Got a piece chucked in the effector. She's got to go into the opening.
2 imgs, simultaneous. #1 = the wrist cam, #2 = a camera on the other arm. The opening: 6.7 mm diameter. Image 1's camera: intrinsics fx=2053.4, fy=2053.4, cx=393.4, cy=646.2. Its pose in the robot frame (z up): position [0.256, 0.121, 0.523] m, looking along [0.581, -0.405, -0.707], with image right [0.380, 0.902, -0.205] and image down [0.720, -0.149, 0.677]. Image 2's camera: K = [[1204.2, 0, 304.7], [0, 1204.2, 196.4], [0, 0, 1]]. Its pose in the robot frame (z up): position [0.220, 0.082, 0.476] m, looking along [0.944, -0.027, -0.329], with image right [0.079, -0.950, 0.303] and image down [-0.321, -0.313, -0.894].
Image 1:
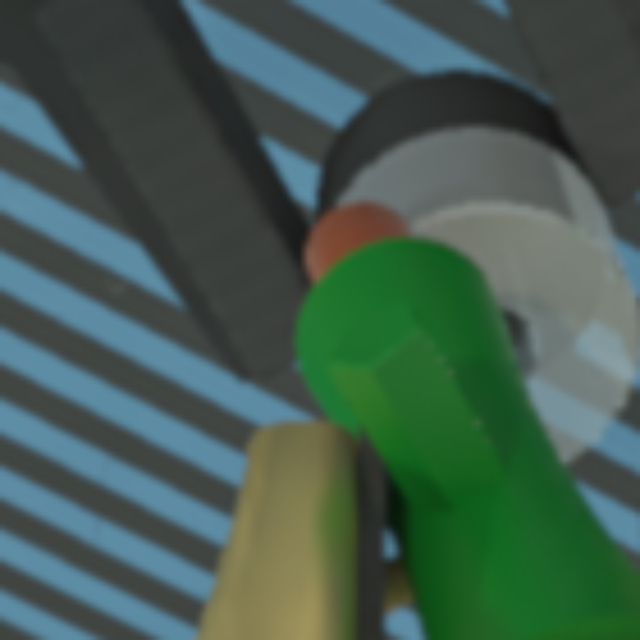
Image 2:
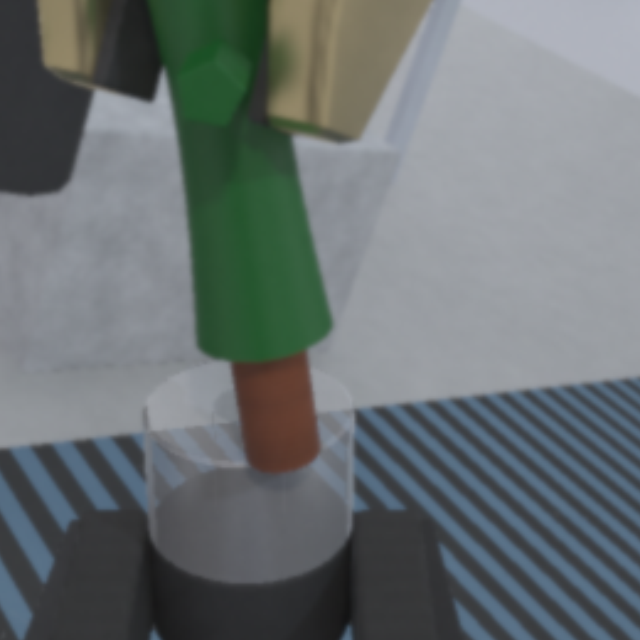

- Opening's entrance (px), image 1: (485, 354)
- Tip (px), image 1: (359, 251)
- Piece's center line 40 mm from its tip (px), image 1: (534, 621)
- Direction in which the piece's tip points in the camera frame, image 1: [-0.20, -0.55, 0.81]
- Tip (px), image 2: (283, 454)
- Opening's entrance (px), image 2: (248, 404)
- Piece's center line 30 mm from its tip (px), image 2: (230, 109)
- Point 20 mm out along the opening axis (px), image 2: (244, 203)
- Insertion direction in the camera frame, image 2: [0.00, 0.93, 0.36]
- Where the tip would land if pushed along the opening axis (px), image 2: (283, 468)
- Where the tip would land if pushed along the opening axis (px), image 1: (358, 240)

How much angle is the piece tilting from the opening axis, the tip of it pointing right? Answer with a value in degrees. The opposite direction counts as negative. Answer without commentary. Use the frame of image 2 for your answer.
7

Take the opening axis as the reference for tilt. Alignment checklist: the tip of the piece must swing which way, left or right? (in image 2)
left

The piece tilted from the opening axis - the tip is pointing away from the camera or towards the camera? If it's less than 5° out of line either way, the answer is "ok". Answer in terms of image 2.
ok

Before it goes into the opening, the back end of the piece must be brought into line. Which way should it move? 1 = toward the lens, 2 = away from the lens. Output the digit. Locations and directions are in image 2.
1

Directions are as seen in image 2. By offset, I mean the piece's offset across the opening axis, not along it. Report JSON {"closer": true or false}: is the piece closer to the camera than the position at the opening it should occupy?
{"closer": true}
